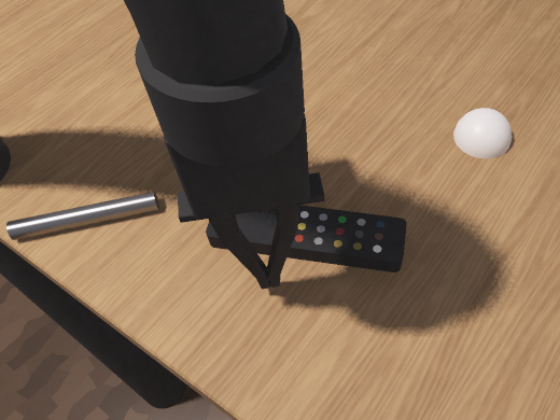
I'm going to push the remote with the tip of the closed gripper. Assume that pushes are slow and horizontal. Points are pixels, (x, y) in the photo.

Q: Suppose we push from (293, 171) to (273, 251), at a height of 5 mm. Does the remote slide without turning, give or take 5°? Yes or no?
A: No

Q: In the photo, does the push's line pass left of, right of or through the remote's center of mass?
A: Left of it
